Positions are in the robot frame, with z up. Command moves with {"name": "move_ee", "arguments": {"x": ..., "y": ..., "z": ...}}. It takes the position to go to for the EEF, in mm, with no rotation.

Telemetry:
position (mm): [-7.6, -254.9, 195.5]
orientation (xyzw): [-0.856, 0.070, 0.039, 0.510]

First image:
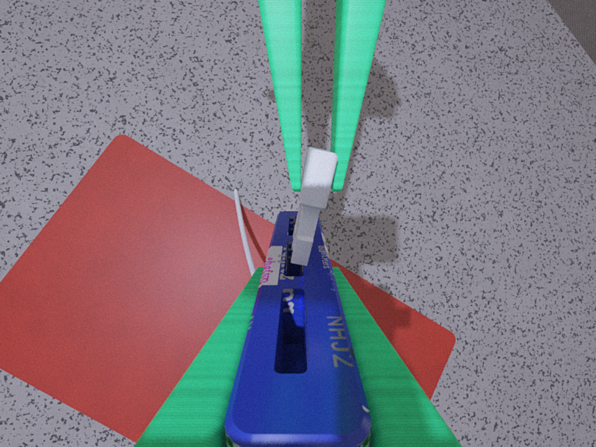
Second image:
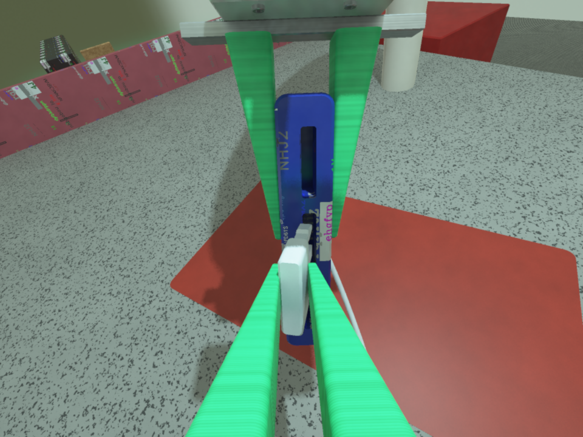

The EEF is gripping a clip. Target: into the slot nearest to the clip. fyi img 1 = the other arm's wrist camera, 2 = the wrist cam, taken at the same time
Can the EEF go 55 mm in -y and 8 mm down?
{"name": "move_ee", "arguments": {"x": -7.6, "y": -309.9, "z": 187.5}}
